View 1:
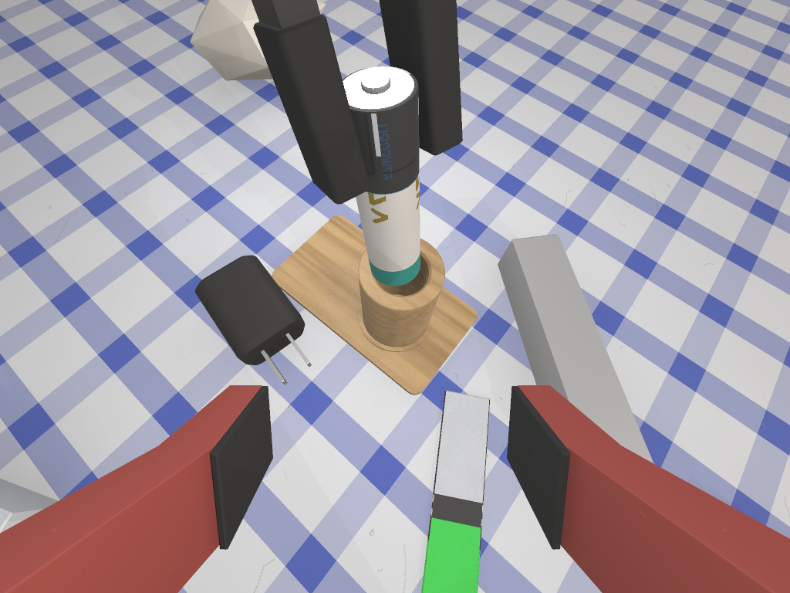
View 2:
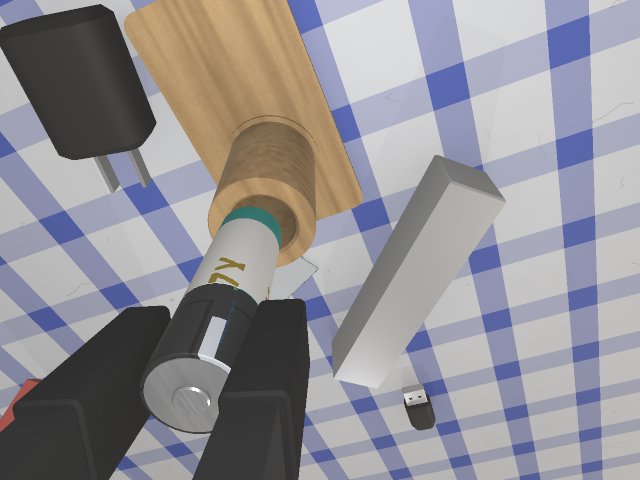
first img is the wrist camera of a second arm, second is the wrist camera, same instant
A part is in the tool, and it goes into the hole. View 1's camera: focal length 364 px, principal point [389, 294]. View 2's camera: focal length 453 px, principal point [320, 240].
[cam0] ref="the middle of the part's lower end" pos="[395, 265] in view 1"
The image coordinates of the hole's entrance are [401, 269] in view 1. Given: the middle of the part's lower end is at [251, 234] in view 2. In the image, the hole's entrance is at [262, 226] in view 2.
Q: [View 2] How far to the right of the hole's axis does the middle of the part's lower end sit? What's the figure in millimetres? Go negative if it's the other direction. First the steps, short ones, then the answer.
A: Tip at [251, 234], hole at [262, 226]
Gap along the axis ≈ 4.8 mm
Pushed straight in, it lands at [252, 225]
Its miss has a component of 9.3 px to the left
Scale that way ≈ 3.29 px/mm
Offset = 9.3 / 3.29 = 2.8 mm
Answer: -2.8
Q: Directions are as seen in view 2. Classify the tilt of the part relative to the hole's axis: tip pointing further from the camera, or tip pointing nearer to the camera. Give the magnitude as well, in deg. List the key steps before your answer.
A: If it were straight, the part would be seen about 35° from end-on
It's seen about 27° from end-on
Its rear end leans 35 - 27 = 8° nearer to the camera, so its tip points further from the camera
Answer: further, 8°
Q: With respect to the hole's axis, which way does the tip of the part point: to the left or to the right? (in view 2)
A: right
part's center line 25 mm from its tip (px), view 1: [390, 217]
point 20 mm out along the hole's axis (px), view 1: [405, 240]
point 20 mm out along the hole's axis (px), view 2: [255, 267]
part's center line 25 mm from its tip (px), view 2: [235, 277]
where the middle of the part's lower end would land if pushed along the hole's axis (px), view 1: [394, 272]
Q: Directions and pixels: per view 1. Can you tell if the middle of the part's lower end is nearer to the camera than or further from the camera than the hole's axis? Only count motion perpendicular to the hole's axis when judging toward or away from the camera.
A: nearer
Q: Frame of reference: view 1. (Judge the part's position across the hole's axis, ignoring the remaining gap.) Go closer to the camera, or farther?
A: Farther.
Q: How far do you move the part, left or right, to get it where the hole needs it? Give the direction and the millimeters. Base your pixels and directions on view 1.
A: 2.5 mm right
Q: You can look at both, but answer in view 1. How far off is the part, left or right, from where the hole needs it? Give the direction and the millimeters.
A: 2.5 mm left
